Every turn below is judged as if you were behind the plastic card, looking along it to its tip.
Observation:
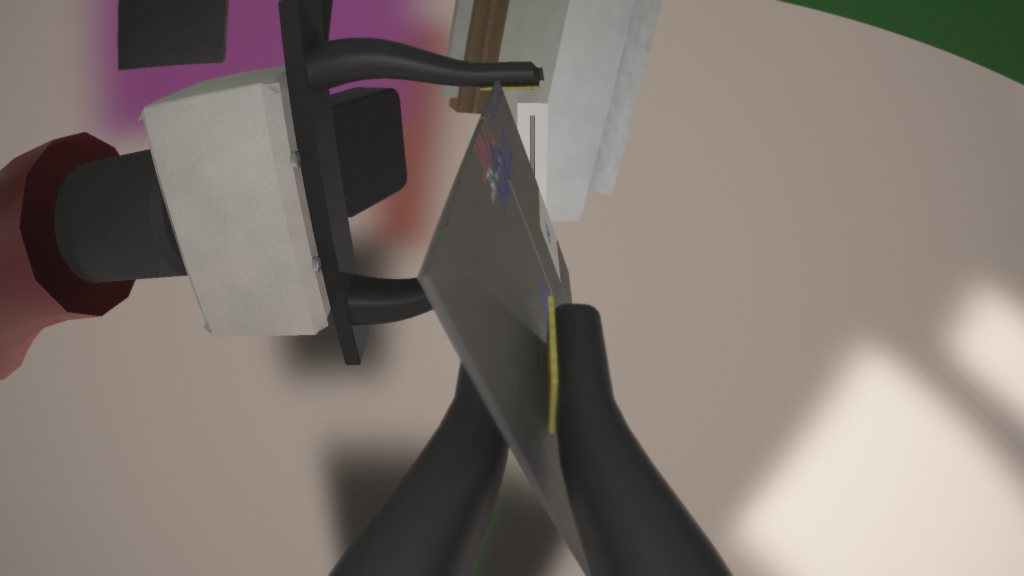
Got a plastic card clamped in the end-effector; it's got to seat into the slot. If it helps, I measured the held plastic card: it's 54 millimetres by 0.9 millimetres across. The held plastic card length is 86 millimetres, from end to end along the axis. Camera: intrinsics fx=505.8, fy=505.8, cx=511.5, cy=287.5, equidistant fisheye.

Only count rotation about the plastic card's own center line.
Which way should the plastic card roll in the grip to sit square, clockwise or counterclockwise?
Clockwise
